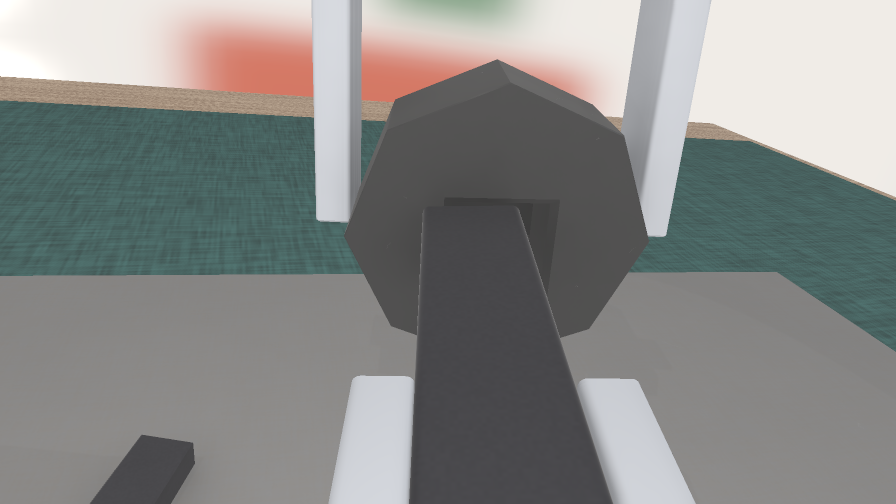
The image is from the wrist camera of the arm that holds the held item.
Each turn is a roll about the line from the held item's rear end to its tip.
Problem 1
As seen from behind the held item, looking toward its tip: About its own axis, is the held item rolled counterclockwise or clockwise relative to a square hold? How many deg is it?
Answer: counterclockwise, 2°

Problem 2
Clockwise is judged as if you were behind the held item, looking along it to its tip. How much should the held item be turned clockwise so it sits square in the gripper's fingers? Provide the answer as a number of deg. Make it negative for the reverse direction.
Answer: 2
